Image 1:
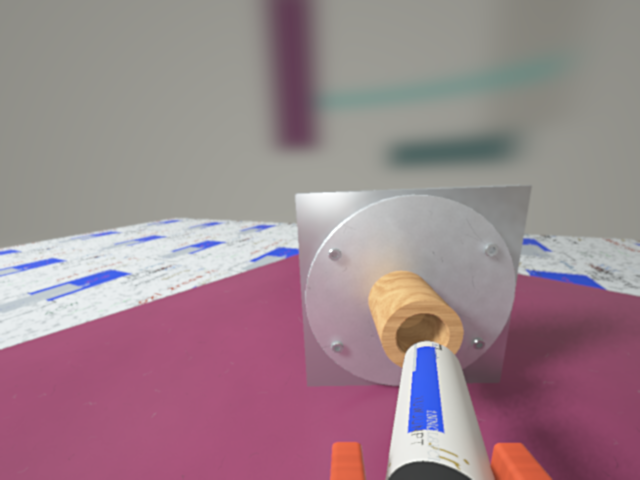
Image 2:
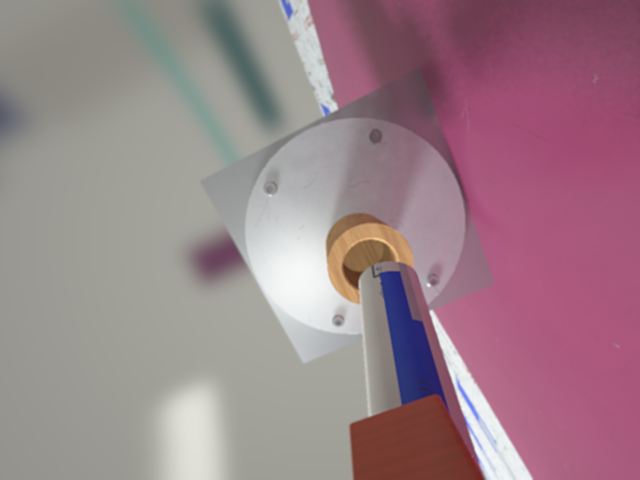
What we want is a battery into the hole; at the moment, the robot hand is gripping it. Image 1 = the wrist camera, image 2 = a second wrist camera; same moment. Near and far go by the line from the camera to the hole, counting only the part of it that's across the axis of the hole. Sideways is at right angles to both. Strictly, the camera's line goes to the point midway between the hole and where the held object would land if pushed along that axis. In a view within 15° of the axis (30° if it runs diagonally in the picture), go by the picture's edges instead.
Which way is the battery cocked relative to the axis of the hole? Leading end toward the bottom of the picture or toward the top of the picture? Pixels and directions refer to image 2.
up
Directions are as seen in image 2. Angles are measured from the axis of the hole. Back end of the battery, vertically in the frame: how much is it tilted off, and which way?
25°, down
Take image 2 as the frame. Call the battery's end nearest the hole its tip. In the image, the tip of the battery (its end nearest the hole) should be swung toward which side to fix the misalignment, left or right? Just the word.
left
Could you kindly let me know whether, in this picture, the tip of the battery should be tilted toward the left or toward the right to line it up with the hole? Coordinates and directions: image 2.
The tip should be tilted toward the left.
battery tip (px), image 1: (431, 367)
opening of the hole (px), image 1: (422, 336)
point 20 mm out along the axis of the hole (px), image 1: (445, 375)
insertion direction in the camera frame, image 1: [0.02, -0.24, 0.97]
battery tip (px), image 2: (387, 281)
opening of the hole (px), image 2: (370, 265)
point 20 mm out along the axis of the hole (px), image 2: (383, 288)
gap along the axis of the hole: 13.7 mm
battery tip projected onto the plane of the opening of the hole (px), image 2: (378, 267)
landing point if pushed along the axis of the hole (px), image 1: (417, 342)
